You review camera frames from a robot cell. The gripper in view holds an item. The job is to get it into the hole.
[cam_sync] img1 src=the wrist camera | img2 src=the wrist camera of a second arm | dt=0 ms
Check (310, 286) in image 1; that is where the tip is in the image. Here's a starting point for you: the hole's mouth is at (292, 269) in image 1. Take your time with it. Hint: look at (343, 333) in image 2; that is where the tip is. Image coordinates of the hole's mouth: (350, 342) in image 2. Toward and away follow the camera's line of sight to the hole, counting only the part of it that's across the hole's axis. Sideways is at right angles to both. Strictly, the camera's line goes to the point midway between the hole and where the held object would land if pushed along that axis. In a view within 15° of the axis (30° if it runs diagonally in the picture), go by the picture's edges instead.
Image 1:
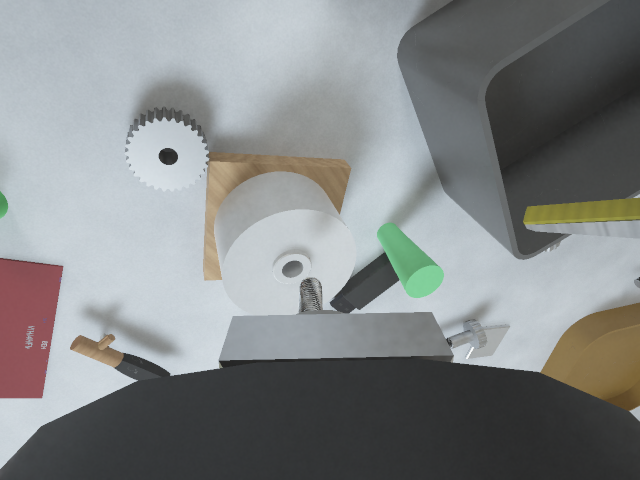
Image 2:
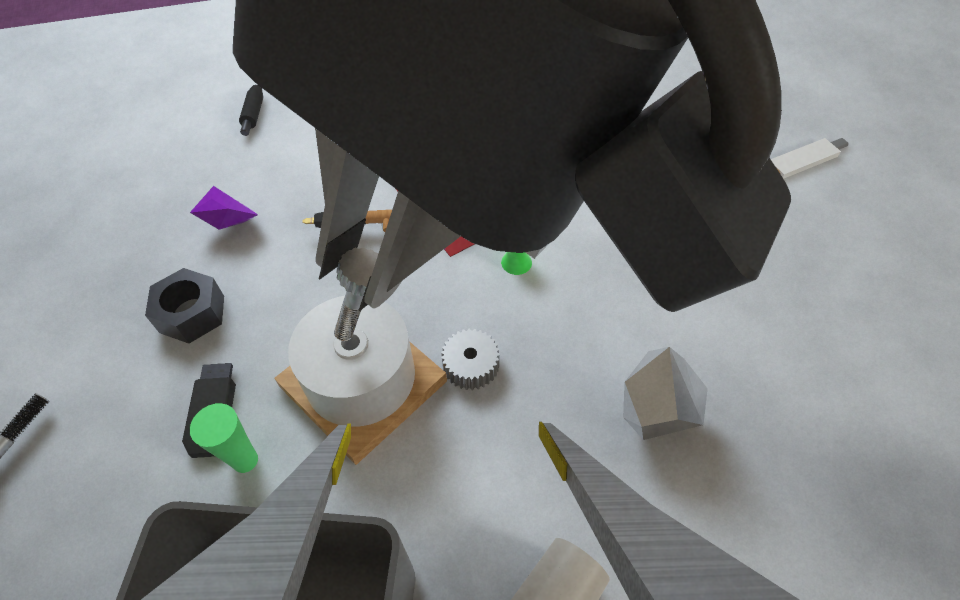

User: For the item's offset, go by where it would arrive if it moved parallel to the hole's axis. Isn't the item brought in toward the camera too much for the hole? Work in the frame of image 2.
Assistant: Yes
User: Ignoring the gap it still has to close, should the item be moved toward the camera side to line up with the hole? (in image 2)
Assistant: No
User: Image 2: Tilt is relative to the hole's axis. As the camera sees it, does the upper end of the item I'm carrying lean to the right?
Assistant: Yes
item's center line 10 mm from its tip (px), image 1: (310, 300)
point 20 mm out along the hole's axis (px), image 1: (307, 305)
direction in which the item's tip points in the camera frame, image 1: [-0.02, -0.37, 0.93]
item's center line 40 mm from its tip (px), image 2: (363, 273)
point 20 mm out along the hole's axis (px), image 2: (341, 317)
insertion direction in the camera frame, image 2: [0.02, 0.57, 0.82]
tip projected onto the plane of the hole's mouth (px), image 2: (348, 349)
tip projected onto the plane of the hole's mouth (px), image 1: (301, 263)
